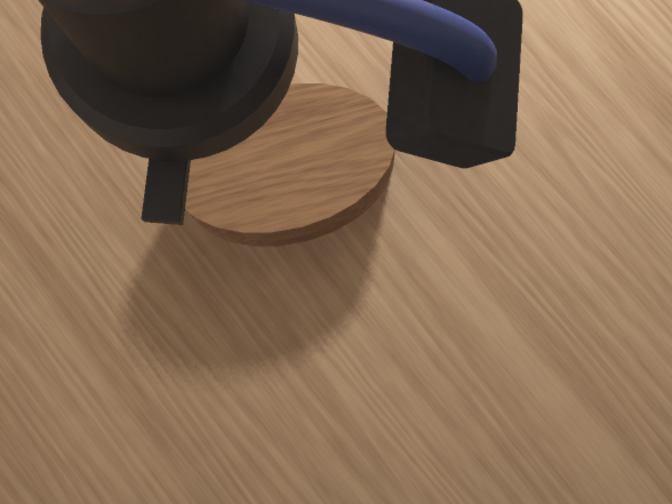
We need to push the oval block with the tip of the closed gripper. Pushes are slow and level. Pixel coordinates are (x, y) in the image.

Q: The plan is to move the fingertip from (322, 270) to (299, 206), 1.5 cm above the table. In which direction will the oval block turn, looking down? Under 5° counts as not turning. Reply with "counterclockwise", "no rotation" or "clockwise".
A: no rotation
